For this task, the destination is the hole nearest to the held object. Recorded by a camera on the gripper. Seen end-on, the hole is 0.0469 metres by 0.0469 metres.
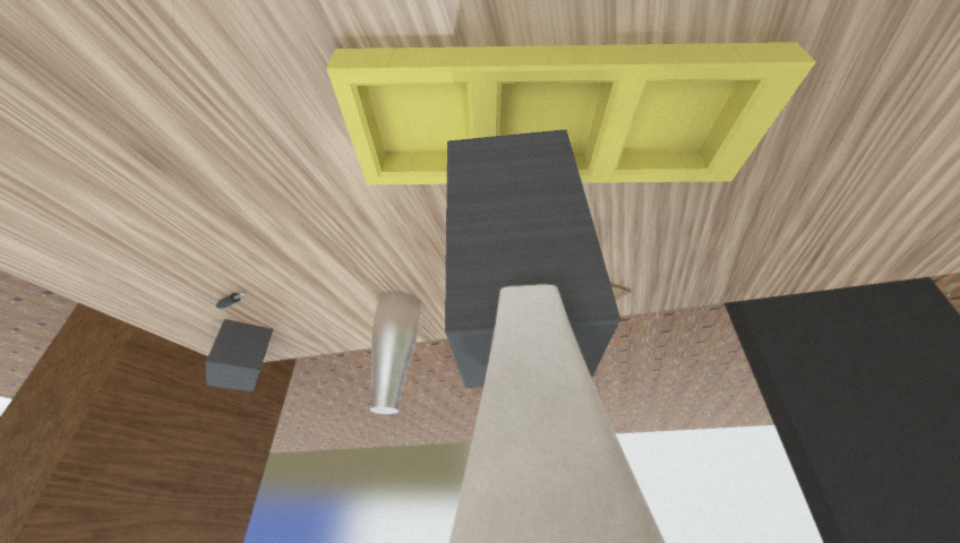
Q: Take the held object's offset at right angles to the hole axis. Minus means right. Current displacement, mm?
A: 21 mm
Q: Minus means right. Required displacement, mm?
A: -21 mm
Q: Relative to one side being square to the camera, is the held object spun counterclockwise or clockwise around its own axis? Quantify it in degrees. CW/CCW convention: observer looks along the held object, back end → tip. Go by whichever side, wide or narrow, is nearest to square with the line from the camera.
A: clockwise, 4°
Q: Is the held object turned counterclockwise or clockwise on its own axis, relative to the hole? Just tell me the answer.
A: counterclockwise
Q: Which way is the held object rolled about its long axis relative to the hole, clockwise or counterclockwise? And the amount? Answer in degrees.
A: counterclockwise, 4°
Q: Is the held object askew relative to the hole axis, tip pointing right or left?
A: left
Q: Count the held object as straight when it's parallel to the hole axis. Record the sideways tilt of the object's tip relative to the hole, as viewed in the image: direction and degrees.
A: Left, 3°
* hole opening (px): (550, 134)
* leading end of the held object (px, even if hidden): (507, 179)
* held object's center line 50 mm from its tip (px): (519, 276)
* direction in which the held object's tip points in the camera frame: [-0.04, -0.82, 0.57]
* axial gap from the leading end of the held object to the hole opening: 3.0 cm
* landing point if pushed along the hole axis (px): (505, 134)
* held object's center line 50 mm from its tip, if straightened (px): (513, 277)
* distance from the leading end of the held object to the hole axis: 2.1 cm
